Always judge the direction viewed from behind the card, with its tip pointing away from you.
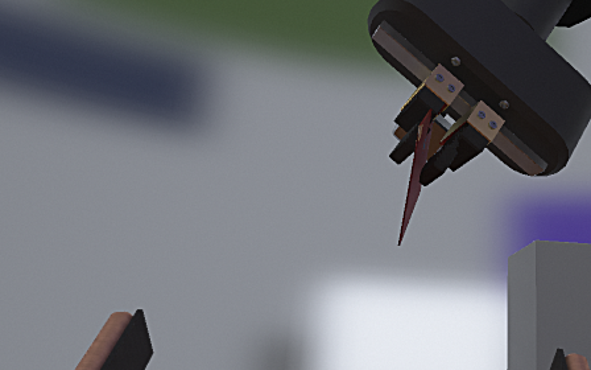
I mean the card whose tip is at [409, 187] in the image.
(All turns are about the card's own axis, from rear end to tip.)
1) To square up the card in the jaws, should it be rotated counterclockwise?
yes
